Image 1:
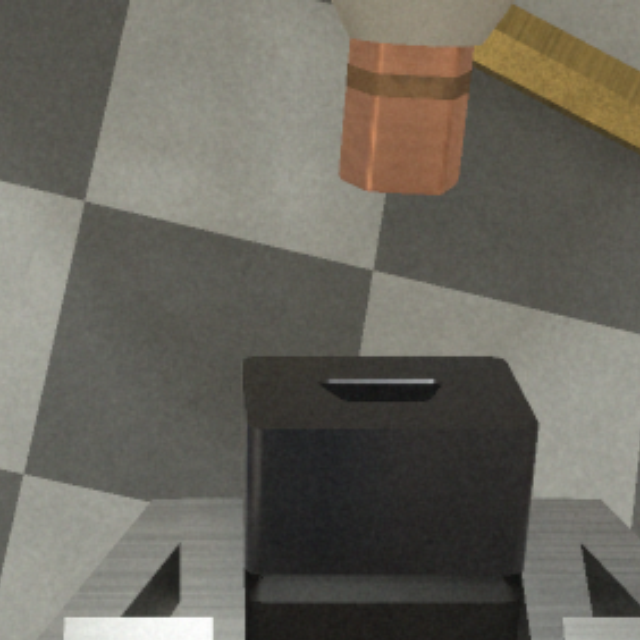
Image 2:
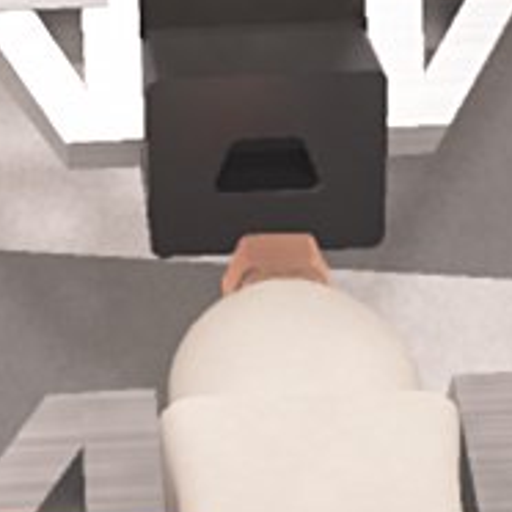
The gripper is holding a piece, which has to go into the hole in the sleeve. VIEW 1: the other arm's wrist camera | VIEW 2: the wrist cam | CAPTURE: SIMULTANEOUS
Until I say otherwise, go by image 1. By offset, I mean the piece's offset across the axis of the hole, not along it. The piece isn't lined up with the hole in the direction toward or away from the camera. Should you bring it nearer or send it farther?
Nearer

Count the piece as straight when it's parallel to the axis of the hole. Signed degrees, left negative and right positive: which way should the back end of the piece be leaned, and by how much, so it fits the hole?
-3°

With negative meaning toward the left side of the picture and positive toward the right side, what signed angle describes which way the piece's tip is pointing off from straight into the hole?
-3°
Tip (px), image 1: (400, 187)
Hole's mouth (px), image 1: (383, 390)
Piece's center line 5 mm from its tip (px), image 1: (411, 86)
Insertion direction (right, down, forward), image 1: [0.00, 0.88, 0.47]
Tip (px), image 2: (276, 257)
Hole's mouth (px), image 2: (267, 166)
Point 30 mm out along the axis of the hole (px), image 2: (327, 390)
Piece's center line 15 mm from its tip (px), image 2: (292, 375)
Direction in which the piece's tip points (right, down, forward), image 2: [0.01, -0.51, 0.86]
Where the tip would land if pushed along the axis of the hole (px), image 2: (259, 189)
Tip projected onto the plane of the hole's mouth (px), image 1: (389, 381)
